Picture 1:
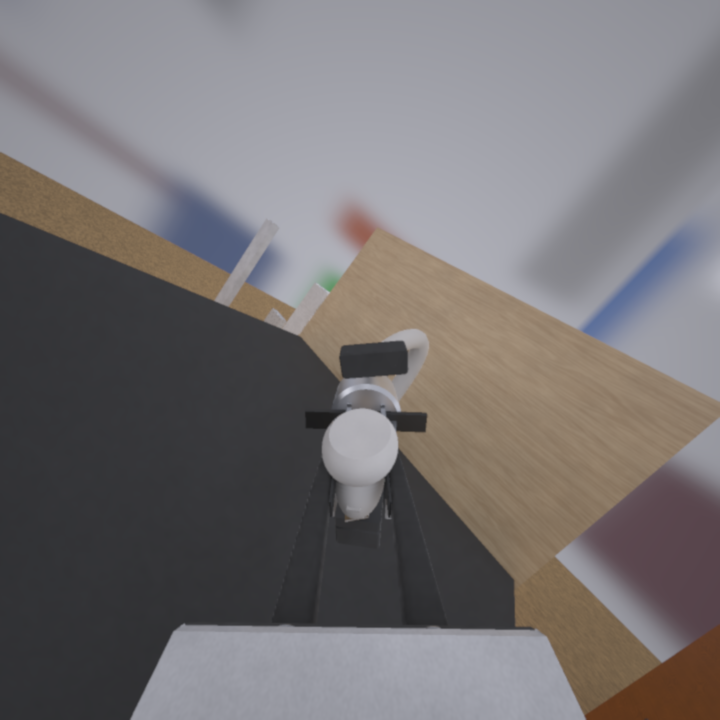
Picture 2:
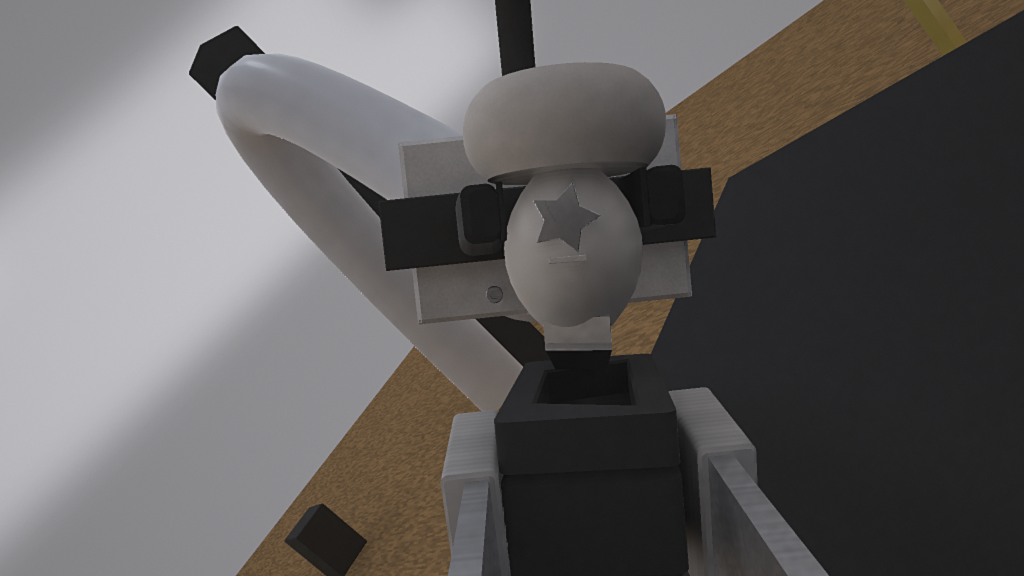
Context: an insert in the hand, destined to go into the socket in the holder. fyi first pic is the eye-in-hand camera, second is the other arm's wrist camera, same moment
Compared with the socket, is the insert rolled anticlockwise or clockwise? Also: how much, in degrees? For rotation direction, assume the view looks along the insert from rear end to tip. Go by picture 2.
1° clockwise
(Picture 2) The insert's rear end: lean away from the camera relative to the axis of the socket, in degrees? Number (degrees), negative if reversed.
0
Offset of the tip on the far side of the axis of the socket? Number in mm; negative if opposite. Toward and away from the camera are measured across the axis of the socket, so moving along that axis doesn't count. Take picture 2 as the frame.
12.9
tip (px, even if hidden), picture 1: (360, 501)
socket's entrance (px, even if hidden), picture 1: (362, 483)
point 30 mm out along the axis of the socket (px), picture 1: (362, 445)
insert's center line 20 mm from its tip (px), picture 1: (360, 475)
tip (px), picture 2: (582, 358)
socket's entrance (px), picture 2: (585, 381)
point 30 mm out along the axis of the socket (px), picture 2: (569, 202)
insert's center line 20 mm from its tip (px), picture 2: (573, 251)
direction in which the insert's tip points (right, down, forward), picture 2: [0.09, 0.99, 0.07]
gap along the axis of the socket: 1.6 mm
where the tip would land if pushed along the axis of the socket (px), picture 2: (583, 367)
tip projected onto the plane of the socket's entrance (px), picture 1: (360, 503)
